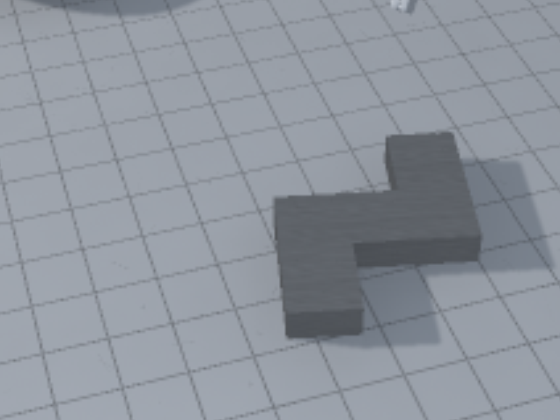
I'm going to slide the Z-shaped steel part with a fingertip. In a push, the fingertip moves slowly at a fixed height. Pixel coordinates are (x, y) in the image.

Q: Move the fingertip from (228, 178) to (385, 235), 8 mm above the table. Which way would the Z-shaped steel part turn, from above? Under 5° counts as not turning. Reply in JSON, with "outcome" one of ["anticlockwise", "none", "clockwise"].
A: {"outcome": "anticlockwise"}
